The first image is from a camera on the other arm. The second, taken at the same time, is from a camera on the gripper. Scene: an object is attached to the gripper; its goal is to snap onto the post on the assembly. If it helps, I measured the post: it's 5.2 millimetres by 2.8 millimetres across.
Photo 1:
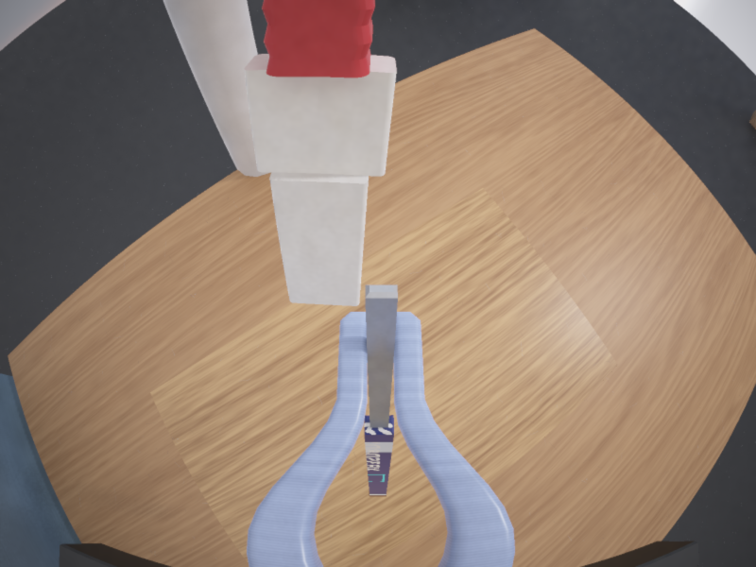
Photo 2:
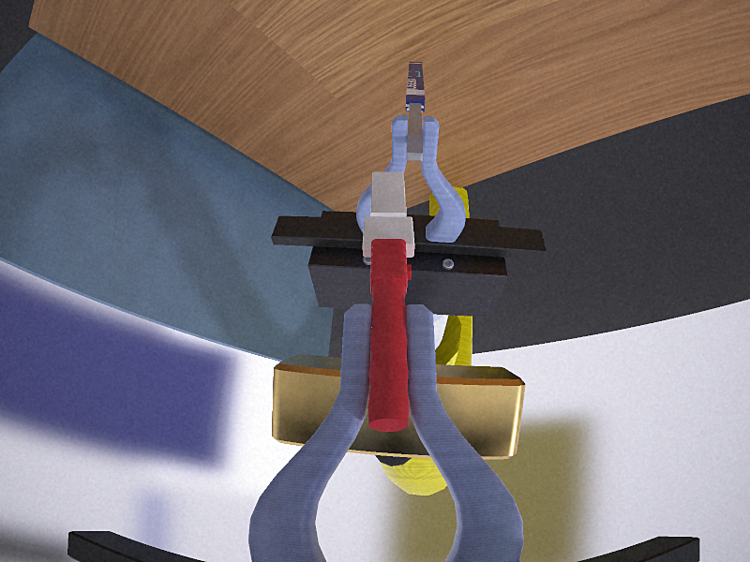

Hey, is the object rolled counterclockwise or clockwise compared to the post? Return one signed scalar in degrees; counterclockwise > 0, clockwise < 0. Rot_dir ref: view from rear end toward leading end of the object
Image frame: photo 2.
0
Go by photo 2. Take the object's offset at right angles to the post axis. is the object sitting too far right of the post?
no
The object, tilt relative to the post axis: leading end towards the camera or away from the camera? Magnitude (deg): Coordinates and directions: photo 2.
5° towards
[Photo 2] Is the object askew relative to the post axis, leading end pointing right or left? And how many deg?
5° left
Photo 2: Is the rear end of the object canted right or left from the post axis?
Right
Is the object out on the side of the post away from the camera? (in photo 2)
Yes
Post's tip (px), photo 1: [381, 288]
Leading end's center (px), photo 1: [326, 285]
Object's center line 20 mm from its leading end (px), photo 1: [321, 162]
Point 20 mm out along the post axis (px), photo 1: [382, 180]
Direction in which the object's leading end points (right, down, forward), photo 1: [-0.07, 0.62, 0.78]
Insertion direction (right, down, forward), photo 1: [0.00, 0.69, 0.73]
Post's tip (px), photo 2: [414, 157]
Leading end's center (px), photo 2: [388, 181]
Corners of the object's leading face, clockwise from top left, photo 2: [372, 171], [403, 171], [403, 190], [372, 190]
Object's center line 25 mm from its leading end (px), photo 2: [388, 235]
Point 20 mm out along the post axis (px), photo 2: [413, 188]
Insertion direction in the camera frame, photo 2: [0.10, -0.67, 0.74]
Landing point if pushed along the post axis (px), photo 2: [389, 171]
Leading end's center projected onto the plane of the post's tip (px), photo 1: [330, 314]
